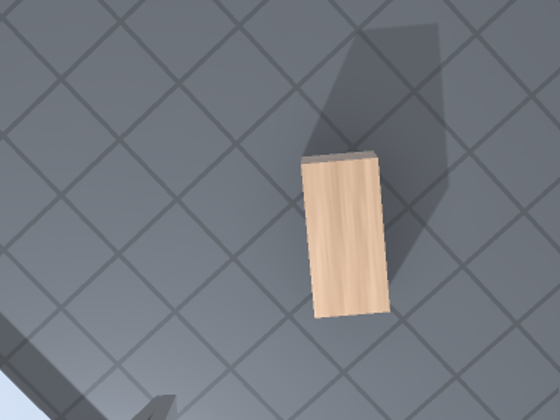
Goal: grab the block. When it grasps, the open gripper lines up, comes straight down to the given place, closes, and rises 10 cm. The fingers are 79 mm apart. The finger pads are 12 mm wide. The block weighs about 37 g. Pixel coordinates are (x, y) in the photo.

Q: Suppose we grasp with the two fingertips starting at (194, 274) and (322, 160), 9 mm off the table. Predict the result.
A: A finger hits the block on the way in.
